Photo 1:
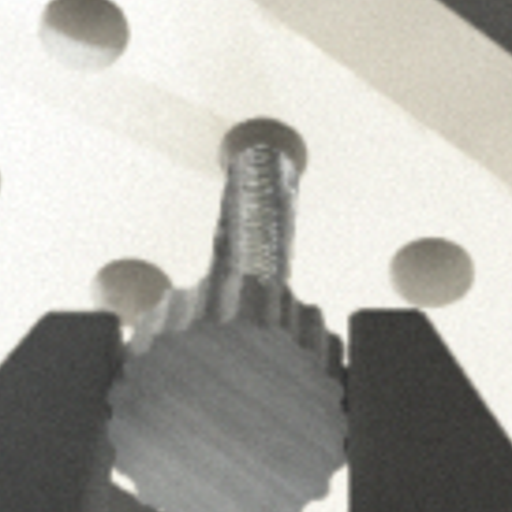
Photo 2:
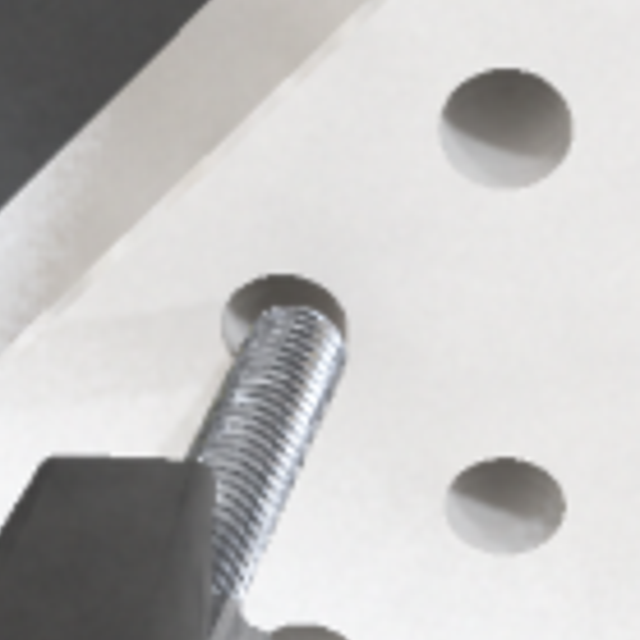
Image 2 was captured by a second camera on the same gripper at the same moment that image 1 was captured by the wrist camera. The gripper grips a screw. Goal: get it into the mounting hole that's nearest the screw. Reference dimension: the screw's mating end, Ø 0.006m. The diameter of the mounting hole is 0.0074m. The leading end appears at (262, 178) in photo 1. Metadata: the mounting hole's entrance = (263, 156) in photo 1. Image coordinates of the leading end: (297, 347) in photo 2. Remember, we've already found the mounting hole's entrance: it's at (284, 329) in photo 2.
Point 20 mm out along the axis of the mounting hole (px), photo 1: (249, 310)
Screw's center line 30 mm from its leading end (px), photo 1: (235, 372)
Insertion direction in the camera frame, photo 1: [0.03, -0.39, 0.92]
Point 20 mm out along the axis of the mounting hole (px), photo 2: (256, 530)
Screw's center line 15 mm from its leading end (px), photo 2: (229, 491)
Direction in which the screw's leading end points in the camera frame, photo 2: [0.17, -0.57, 0.80]
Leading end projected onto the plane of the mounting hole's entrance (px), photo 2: (300, 330)
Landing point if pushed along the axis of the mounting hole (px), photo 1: (263, 165)
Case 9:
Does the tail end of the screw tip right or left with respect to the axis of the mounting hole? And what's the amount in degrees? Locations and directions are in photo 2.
Left, 10°
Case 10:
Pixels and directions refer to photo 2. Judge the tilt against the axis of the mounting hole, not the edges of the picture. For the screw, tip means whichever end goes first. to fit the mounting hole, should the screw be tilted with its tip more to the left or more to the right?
left
